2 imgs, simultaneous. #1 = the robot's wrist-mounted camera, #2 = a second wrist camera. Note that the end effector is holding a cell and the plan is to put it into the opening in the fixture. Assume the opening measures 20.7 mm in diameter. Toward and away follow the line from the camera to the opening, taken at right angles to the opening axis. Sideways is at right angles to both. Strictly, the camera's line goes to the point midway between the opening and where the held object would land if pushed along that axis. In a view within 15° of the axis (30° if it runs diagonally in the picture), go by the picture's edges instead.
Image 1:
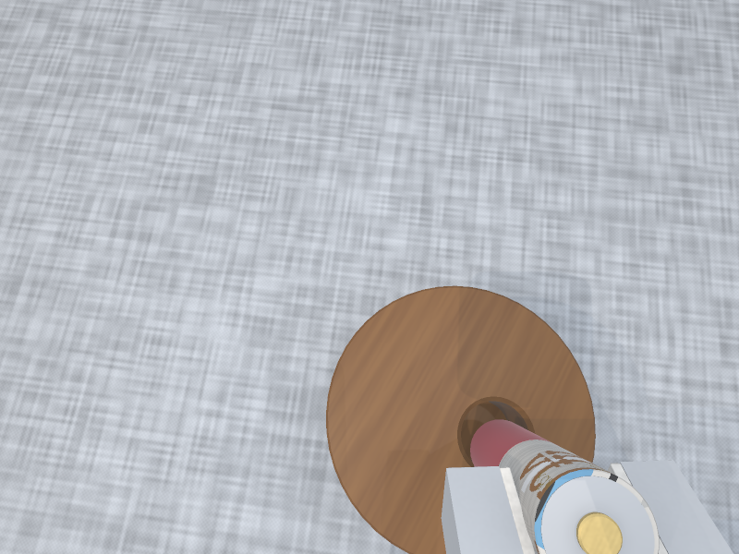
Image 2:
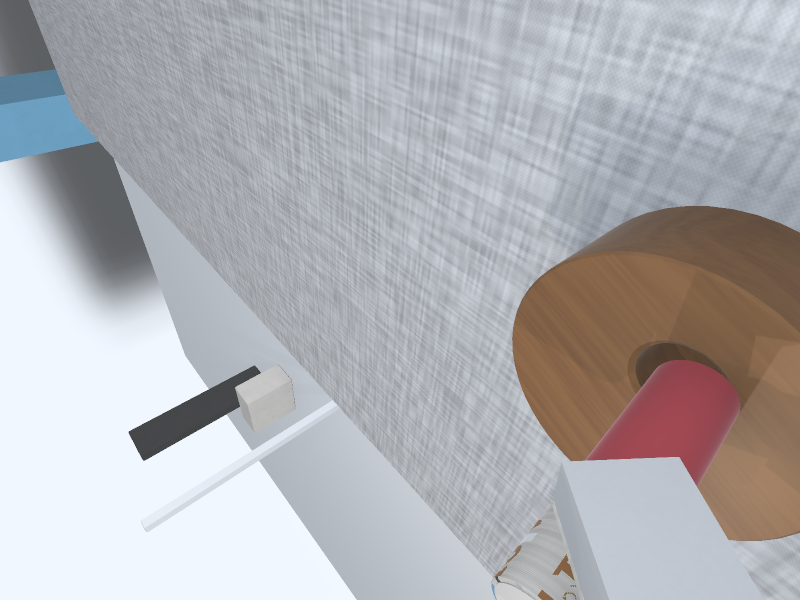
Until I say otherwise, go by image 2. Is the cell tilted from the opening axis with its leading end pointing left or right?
Left

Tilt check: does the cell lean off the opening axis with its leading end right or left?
Left

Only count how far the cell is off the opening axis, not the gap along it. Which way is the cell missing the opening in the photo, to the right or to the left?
It's missing it to the right.

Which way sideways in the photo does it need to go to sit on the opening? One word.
left

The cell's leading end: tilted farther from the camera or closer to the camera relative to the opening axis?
Closer

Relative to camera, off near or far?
Near

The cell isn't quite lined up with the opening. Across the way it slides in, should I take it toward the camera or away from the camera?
away
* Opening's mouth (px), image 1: [496, 436]
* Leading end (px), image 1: [501, 451]
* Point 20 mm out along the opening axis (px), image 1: [516, 444]
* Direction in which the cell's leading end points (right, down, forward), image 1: [0.07, 0.20, 0.98]
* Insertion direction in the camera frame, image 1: [0.02, 0.25, 0.97]
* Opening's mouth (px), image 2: [676, 384]
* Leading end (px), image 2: [694, 392]
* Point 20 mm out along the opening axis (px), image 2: [635, 431]
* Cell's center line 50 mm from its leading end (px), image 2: [584, 556]
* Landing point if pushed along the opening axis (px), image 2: [695, 391]
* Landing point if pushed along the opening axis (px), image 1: [500, 451]
